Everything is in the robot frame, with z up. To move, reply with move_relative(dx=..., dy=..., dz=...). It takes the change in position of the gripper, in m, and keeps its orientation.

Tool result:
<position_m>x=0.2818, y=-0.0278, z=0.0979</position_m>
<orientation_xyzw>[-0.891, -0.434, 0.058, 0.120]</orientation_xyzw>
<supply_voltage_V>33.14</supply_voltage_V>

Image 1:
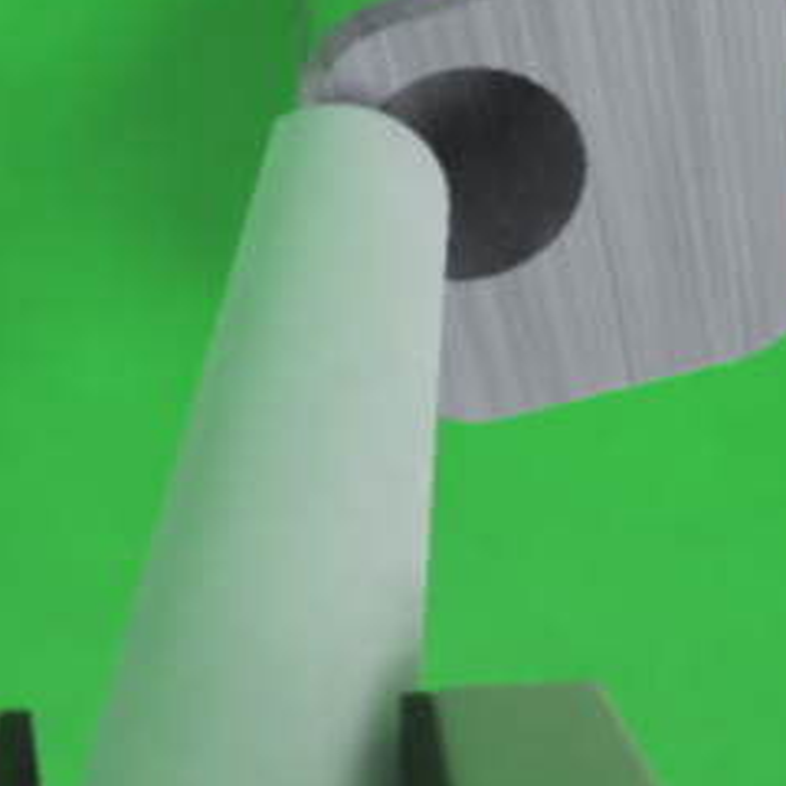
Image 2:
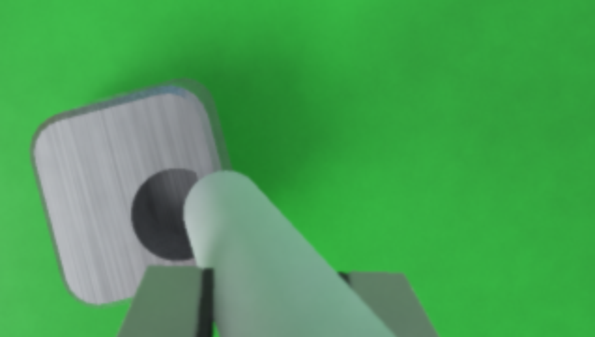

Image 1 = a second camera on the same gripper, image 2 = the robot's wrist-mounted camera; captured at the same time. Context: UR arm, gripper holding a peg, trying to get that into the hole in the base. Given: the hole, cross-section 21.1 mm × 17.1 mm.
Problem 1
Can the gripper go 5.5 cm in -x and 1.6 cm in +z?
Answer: move_relative(dx=-0.0550, dy=0.0000, dz=0.0160)
